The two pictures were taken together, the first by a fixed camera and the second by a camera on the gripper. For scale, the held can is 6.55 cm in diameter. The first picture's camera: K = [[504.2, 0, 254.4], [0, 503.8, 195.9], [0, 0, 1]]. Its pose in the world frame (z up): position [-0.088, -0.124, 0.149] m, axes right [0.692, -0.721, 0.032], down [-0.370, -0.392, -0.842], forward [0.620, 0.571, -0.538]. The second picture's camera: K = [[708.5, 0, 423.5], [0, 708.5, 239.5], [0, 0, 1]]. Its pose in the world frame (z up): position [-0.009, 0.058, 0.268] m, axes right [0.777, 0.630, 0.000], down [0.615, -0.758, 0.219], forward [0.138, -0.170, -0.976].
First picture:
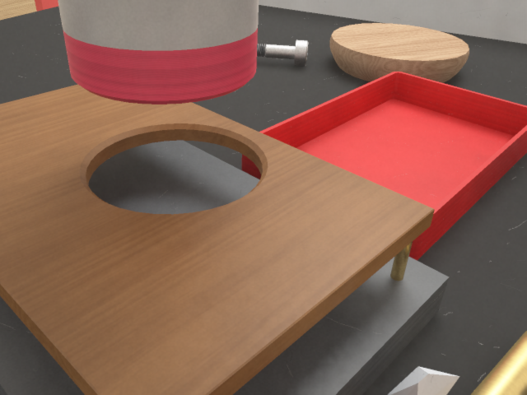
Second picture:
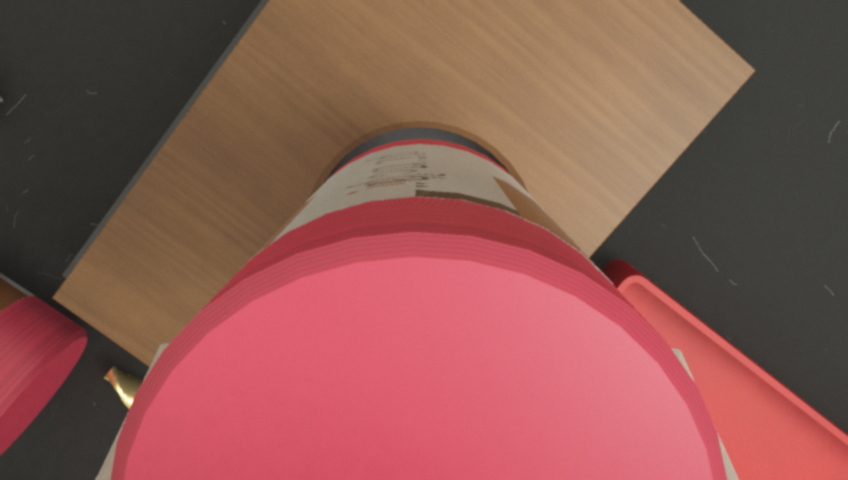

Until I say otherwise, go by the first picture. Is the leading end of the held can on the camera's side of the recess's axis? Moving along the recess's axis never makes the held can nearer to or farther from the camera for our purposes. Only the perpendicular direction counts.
No
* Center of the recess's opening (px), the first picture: (175, 161)
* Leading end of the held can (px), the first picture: (166, 71)
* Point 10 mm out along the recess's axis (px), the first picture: (174, 139)
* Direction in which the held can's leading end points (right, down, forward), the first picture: [-0.03, 0.84, 0.54]
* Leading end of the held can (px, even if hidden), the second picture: (421, 263)
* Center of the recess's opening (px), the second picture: (419, 239)
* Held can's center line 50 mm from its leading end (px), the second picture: (421, 328)
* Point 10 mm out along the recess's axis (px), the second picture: (419, 247)
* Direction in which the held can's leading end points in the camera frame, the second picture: [0.00, -0.22, 0.98]
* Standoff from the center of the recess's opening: 37 mm
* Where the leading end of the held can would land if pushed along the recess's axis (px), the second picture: (422, 234)
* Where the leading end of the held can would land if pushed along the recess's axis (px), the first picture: (171, 160)
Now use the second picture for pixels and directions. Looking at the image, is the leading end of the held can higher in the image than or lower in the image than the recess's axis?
Higher
